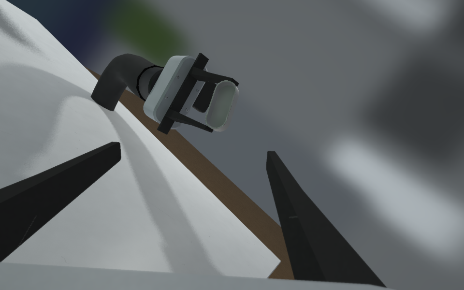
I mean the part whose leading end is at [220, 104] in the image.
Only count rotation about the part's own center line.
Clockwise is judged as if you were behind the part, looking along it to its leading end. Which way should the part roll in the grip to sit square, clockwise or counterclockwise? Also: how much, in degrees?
Counterclockwise, 12°

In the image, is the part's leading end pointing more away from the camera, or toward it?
Toward

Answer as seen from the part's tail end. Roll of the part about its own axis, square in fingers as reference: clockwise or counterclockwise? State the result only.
Clockwise

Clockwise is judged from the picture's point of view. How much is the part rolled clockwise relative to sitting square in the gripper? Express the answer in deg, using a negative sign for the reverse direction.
-12

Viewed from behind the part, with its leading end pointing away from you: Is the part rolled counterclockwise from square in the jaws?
No
